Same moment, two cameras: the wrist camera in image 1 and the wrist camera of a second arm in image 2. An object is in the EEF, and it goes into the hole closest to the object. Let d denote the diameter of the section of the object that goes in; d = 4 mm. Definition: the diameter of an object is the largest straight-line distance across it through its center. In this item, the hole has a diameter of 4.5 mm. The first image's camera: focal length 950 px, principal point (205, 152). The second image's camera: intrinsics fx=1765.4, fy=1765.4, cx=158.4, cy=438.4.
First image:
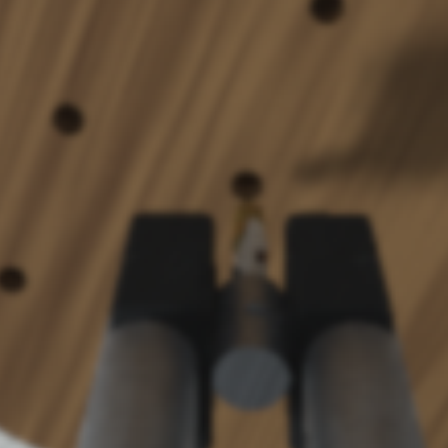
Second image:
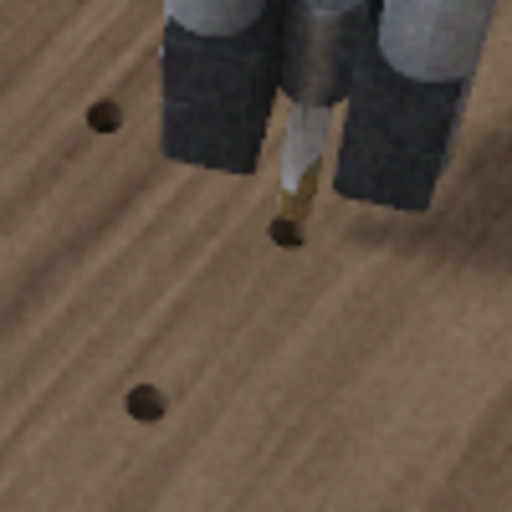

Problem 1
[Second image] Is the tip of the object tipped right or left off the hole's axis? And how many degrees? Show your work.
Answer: Tip at (295, 206)
30 mm back along its center line: (326, 18)
If it were straight, that would be at (322, 23)
The difference has a component of 2.9 px right
At about 11.04 px/mm, that's 2.9 / 11.04 = 0.3 mm
Its rear end leans asin(0.3 / 30) = 1° that way, so its tip points left
So: 1° left
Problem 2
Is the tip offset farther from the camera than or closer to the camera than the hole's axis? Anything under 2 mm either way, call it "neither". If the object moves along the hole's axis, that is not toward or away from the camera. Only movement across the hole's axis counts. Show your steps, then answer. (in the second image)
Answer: The second image: tip at (295, 206), hole at (290, 231)
The first image: tip at (248, 215), hole at (246, 185)
Let g be the gap along the axis, d the offset away from the second image's camera, and s the offset to the right in the second image
s ≈ 0.1 mm
In the second image it looks 2.6 mm out along the axis: 0.54 g + 0.84 d = 2.6
In the first image it looks 3.8 mm out along the axis: 0.43 g - 0.9 d - 0.09 s = 3.8
Solving: g = 6.5 mm, d = -1.1 mm
So: neither
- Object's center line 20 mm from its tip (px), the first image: (249, 295)
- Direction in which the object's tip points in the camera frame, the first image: [0.04, -0.38, 0.92]
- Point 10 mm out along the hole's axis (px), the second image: (297, 179)
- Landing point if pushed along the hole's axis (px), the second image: (290, 239)
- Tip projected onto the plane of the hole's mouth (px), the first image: (248, 192)
